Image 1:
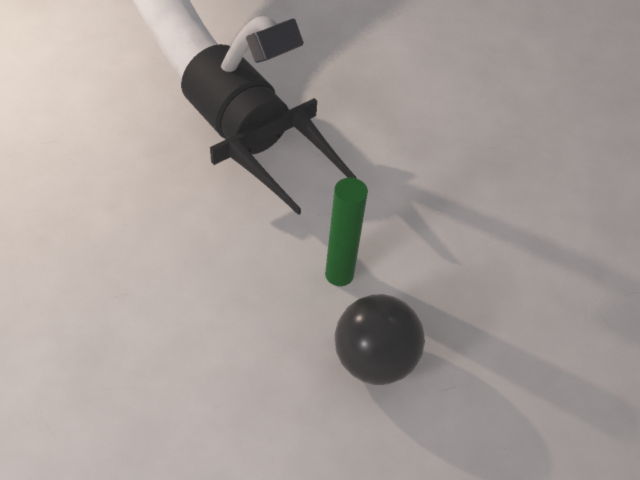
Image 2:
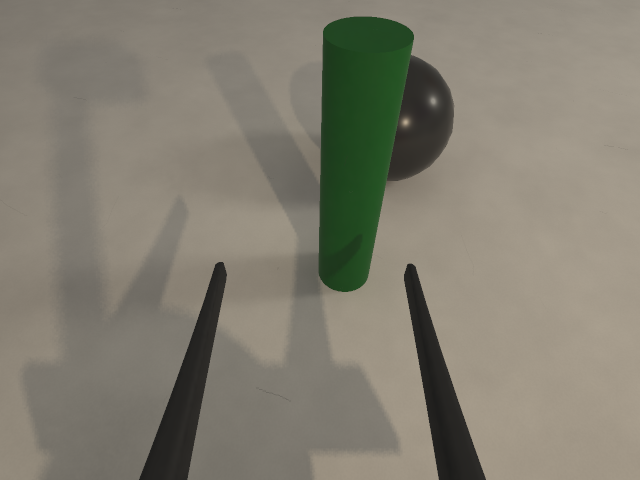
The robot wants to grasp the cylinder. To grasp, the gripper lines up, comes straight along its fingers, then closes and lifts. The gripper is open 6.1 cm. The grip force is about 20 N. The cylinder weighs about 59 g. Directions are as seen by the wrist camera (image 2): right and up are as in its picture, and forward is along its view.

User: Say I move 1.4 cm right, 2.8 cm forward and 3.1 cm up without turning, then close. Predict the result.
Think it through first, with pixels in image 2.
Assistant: Open fingertips: [275, 187] and [422, 189]
Their height above the table: 5.8 cm
Way in: clear.
The fingers overlap it by 1.3 cm from their tips.
Width at the pads: 2.6 cm
Once gripped, the pads press on it head-on.
Weight: about 59 g
Center of mass: [352, 186]
The pads can hold that.
Answer: It's held firmly, and lifts cleanly.

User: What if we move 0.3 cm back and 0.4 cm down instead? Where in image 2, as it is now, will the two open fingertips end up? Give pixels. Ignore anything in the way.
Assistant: [223, 280] and [407, 282]

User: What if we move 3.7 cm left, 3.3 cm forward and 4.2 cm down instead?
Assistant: [158, 361] and [301, 362]

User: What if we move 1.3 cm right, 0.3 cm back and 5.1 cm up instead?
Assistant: [262, 114] and [446, 117]

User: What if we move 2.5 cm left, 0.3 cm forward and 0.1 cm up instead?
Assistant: [153, 265] and [330, 266]

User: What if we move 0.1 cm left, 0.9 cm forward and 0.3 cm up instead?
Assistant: [229, 257] and [398, 259]

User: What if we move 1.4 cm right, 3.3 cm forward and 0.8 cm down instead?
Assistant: [278, 281] and [421, 282]

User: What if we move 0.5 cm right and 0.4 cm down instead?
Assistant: [241, 280] and [421, 282]
